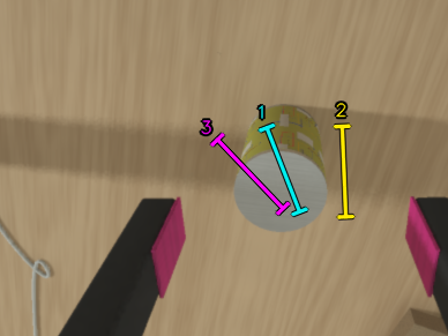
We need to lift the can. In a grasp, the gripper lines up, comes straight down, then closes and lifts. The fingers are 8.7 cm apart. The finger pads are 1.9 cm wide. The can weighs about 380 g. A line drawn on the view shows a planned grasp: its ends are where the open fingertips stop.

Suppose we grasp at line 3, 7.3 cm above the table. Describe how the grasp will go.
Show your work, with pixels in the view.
Open fingertips: [217, 139] and [283, 208]
Way in: a finger hits the can at [283, 231].
Answer: A finger hits the can on the way in.
